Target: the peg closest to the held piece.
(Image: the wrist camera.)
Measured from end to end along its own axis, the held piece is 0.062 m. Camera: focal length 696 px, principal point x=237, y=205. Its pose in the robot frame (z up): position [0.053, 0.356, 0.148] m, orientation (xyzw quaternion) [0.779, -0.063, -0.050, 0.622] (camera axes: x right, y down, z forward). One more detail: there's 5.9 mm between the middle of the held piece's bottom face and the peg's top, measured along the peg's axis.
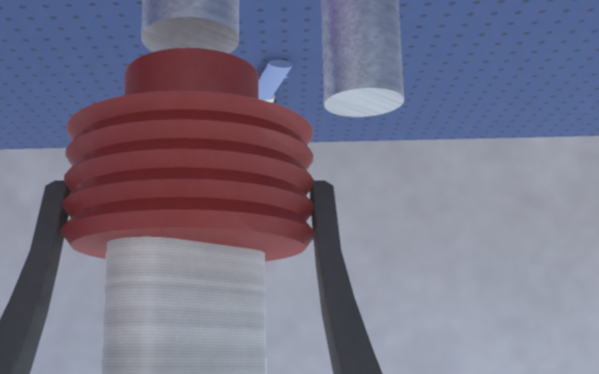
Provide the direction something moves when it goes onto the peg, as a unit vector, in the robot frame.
[0.00, 0.00, -1.00]
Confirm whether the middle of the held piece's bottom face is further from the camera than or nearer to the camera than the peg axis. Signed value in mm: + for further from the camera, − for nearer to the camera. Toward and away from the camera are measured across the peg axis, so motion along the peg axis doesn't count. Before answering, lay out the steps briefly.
Leading end at x=192, y=76, peg at x=190, y=40
Gap along the axis ≈ 5.9 mm
Pushed straight on, it lands at x=192, y=51
Its miss has a component of 10.6 px further from the camera
Scale that way ≈ 2.09 px/mm
Offset = 10.6 / 2.09 = 5.1 mm
So: 5.1
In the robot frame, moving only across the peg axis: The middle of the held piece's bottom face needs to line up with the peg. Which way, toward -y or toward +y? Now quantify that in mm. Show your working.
Move to the right ≈ -0.5 mm, along [0.97, -0.23, 0.00]
Move further from the camera ≈ -5.1 mm, along [-0.23, -0.97, 0.00]
y: -0.5 × -0.23 + -5.1 × -0.97 = 5.1 mm
So: +y, 5.1 mm
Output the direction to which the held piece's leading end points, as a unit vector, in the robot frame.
[0.00, 0.00, -1.00]
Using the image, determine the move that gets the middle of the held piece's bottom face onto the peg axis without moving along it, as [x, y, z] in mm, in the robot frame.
[0.7, 5.0, 0.0]
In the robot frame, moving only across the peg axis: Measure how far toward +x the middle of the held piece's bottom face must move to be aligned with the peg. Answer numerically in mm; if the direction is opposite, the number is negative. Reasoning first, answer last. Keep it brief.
Move to the right ≈ -0.5 mm, along [0.97, -0.23, 0.00]
Move further from the camera ≈ -5.1 mm, along [-0.23, -0.97, 0.00]
x: -0.5 × 0.97 + -5.1 × -0.23 = 0.7 mm
So: 0.7
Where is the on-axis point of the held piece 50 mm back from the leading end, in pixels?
x=188, y=312
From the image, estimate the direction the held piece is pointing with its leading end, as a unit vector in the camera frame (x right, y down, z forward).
[0.00, -0.98, 0.22]
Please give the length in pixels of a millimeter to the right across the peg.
4.8
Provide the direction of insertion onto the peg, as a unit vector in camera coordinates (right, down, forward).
[0.00, -0.98, 0.22]
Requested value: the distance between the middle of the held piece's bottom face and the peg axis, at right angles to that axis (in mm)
5.1 mm
